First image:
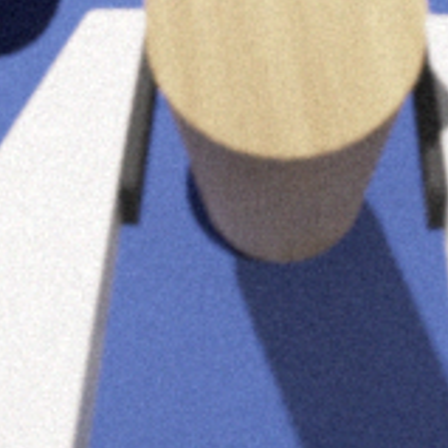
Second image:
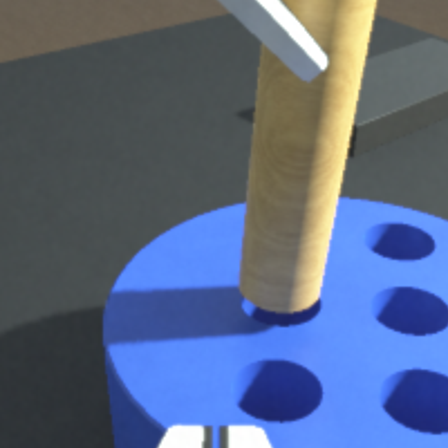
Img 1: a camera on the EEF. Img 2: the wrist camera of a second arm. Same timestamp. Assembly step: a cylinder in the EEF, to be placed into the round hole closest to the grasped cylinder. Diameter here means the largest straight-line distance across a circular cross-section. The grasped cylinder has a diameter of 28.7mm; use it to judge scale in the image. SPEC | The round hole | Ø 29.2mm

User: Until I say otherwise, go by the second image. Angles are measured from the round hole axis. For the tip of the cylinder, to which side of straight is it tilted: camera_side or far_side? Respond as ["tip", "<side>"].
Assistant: ["tip", "far_side"]
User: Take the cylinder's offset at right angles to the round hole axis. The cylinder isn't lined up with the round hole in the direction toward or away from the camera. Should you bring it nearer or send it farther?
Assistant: Farther
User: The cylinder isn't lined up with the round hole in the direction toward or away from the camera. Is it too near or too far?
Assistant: Too near
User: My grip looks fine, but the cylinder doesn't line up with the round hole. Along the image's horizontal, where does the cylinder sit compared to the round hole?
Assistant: To the left of it.
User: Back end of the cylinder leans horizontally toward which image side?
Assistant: Right
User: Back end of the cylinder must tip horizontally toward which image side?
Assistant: Left
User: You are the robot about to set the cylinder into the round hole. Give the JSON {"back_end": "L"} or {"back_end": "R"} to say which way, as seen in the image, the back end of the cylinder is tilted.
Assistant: {"back_end": "R"}
